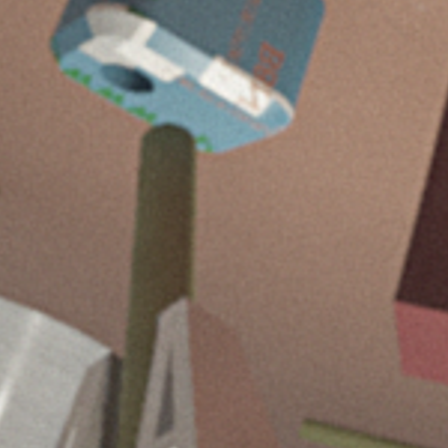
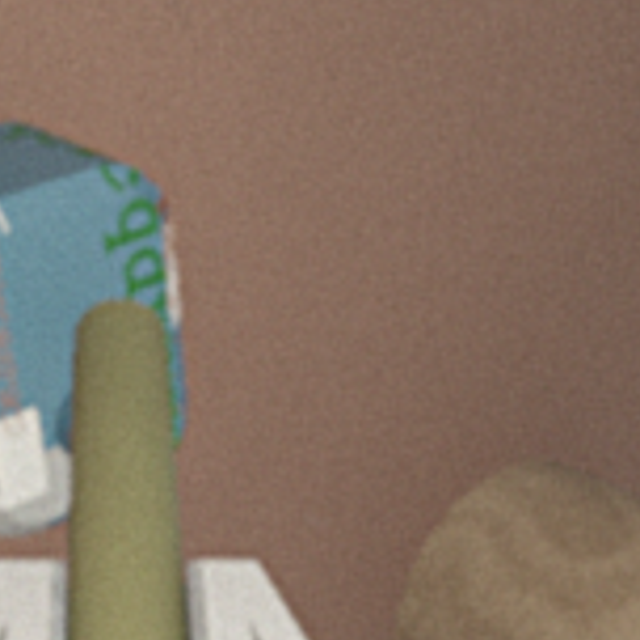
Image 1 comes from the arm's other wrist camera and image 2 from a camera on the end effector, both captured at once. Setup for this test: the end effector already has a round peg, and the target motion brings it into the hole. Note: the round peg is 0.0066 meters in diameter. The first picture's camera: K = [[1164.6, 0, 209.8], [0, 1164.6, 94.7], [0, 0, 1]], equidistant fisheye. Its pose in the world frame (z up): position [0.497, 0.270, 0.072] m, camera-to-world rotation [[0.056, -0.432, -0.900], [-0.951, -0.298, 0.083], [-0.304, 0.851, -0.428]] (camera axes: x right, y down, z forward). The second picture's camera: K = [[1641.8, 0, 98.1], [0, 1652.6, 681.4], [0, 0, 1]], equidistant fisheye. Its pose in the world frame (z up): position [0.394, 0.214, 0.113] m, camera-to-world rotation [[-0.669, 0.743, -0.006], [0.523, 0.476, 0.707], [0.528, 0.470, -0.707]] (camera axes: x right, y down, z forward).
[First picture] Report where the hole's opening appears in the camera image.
(126, 78)
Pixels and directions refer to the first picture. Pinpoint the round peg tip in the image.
(168, 145)
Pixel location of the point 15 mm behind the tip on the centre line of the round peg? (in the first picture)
(164, 233)
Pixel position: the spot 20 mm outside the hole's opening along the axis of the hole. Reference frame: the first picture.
(65, 237)
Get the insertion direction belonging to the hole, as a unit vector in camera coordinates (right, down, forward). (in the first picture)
[0.30, -0.85, 0.43]
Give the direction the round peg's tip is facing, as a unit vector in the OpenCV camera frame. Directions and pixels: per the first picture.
[0.00, -0.58, 0.81]
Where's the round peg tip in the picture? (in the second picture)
(119, 339)
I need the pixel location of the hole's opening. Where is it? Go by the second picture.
(93, 418)
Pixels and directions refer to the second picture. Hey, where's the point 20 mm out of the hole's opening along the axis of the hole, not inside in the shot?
(253, 527)
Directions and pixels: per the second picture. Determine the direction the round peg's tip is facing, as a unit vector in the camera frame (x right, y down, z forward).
[0.00, -0.64, 0.77]
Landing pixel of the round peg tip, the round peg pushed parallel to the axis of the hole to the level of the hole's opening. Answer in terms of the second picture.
(87, 320)
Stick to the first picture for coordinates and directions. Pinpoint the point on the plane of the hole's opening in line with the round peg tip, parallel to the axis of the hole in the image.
(180, 112)
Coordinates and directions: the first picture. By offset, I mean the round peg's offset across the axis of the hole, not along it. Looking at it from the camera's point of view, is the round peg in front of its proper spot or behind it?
behind
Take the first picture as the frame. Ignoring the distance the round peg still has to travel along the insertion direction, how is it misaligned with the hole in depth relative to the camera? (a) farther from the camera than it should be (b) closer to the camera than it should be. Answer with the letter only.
a
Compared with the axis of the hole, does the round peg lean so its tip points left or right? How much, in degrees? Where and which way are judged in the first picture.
9.9° left
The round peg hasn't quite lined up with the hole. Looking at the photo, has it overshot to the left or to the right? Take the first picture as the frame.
It has overshot to the right.
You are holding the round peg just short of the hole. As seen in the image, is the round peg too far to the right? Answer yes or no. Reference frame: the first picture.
Yes
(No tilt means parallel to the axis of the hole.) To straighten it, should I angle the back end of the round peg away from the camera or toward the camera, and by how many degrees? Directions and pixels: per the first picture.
Away from the camera, 31.0 degrees
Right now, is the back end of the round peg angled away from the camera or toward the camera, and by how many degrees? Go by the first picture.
Toward the camera, 31.0 degrees
